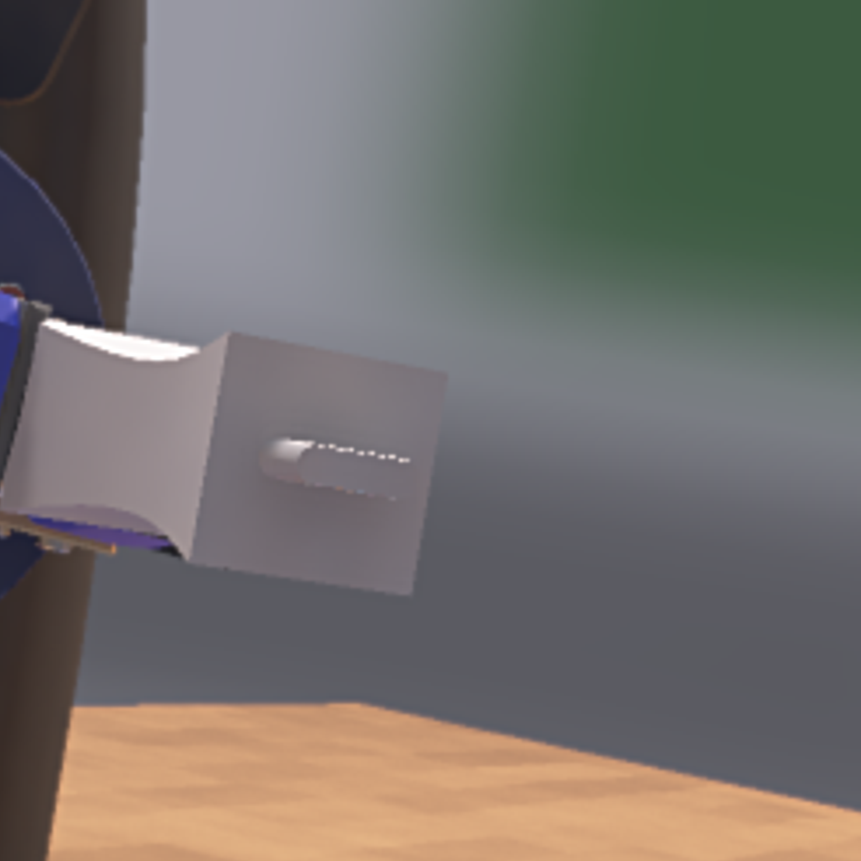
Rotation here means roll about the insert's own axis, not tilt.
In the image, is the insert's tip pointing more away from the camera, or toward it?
toward
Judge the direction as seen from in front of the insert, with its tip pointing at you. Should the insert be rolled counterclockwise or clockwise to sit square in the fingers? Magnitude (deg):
clockwise, 5.9°
